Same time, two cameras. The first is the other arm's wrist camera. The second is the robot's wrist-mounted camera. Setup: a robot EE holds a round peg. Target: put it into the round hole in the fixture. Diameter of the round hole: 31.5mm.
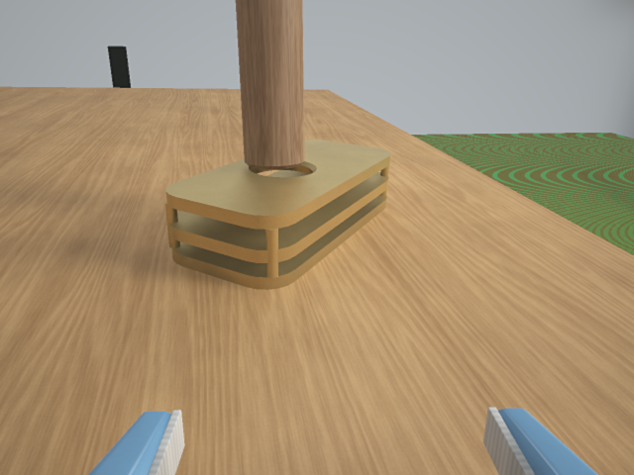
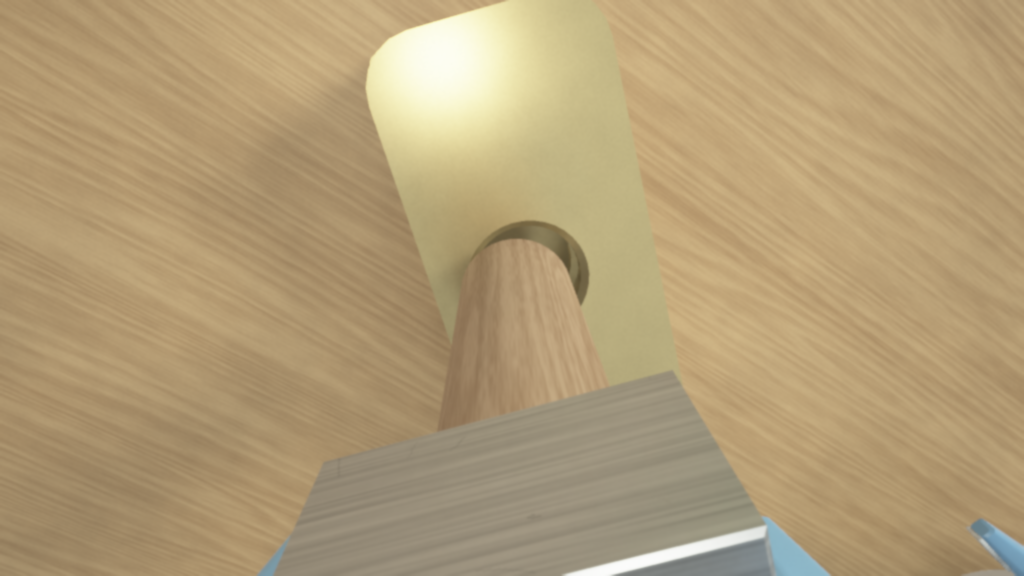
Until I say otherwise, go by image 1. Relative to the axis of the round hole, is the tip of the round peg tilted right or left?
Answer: right
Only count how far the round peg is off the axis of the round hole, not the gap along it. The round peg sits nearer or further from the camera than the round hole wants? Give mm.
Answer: Further, 1.2 mm.
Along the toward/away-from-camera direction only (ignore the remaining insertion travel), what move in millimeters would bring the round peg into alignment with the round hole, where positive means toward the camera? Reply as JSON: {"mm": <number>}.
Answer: {"mm": 1.2}
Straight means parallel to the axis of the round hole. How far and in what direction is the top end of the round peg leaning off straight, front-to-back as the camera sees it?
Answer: 4° away from the camera
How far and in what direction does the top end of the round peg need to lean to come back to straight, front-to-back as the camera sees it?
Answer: 4° toward the camera
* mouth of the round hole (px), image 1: [282, 167]
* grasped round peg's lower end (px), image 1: [274, 164]
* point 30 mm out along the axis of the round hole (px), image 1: [283, 108]
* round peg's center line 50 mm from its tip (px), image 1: [271, 62]
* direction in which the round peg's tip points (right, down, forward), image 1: [0.00, 0.94, 0.33]
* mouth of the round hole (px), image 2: [528, 280]
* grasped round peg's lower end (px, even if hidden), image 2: [516, 290]
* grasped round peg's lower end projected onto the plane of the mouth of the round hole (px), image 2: [515, 288]
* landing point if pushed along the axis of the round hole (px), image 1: [274, 166]
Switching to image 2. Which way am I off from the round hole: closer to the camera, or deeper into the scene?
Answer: Deeper into the scene.
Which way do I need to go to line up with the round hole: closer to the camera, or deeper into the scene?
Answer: Closer to the camera.
